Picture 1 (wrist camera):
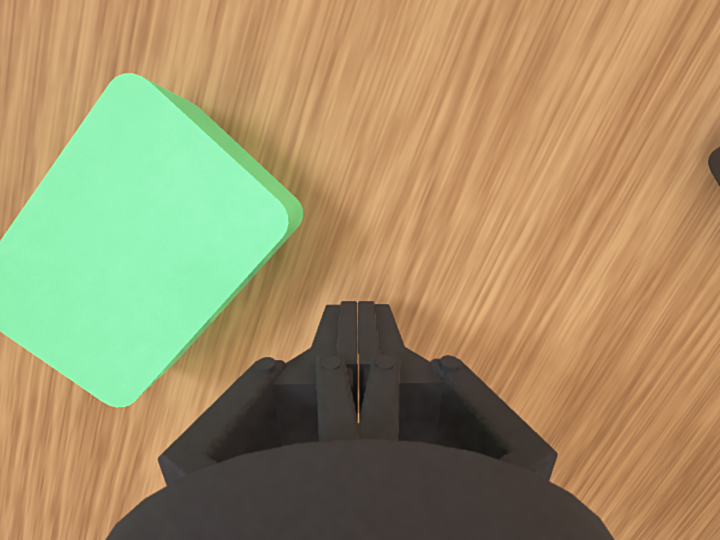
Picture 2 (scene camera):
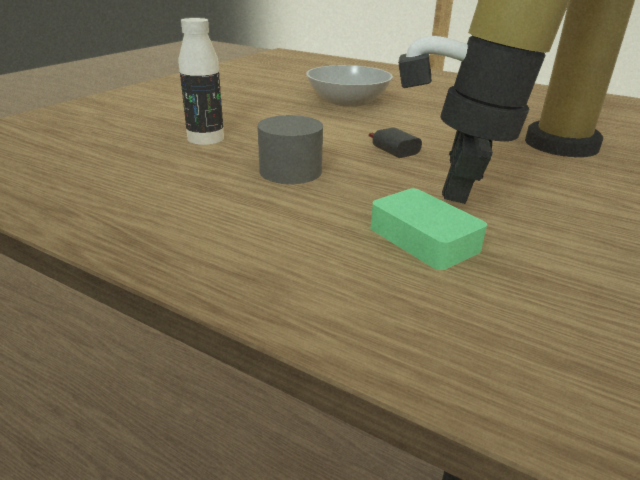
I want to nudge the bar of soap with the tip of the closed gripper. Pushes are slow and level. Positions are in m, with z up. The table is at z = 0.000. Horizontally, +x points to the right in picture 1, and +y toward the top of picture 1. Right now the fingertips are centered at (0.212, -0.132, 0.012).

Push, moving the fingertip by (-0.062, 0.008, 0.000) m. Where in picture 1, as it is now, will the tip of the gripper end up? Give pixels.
(171, 308)

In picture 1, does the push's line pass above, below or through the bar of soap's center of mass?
Below it

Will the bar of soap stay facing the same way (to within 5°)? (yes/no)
no

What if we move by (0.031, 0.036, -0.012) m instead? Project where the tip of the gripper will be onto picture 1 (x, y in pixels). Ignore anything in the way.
(445, 222)

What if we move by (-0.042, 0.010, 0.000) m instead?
(232, 304)

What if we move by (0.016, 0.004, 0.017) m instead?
(411, 344)
